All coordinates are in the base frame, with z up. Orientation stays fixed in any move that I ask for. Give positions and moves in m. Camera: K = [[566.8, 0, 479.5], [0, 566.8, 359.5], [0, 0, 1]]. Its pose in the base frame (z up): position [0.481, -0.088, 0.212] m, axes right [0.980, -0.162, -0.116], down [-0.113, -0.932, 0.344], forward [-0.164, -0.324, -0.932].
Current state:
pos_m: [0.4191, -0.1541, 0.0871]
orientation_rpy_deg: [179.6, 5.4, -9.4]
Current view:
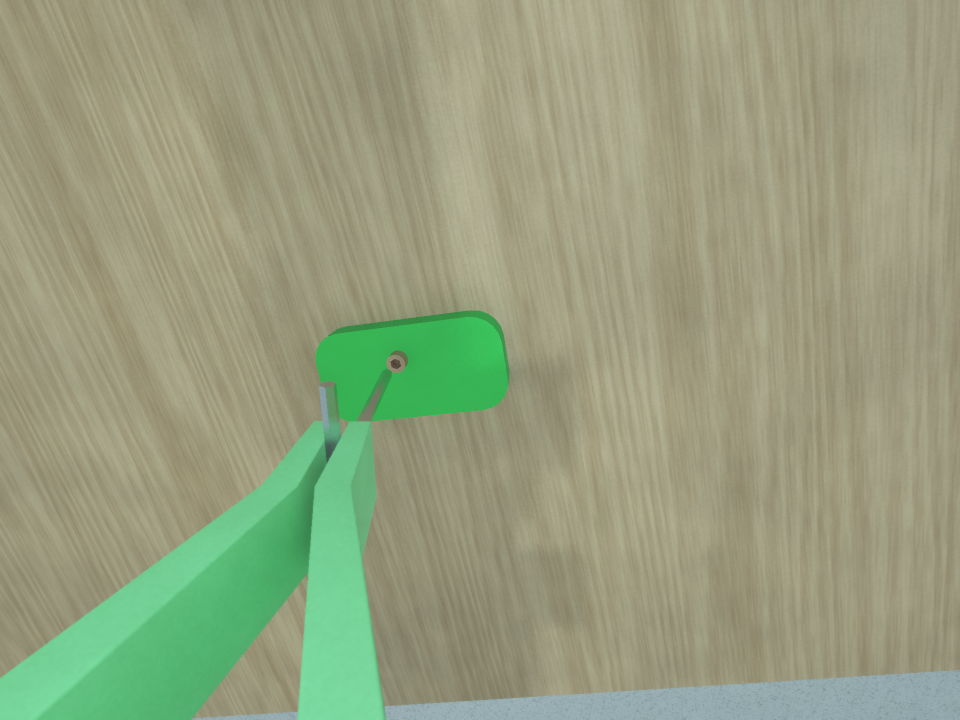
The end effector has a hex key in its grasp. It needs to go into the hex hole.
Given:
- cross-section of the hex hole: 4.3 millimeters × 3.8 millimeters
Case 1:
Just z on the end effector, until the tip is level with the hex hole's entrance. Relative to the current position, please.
[0.0000, 0.0000, -0.0115]

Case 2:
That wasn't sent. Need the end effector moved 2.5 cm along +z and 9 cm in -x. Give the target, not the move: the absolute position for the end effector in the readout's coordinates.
[0.3291, -0.1541, 0.1121]
